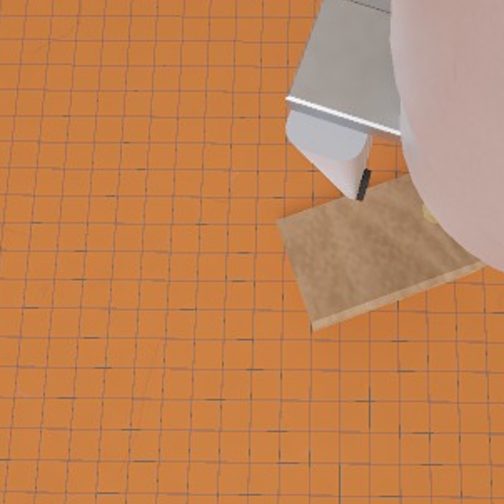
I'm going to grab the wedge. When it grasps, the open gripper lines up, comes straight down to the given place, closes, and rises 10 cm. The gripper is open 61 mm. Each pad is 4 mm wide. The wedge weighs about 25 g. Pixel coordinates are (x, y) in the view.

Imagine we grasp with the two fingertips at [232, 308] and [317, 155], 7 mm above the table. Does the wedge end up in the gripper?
No.
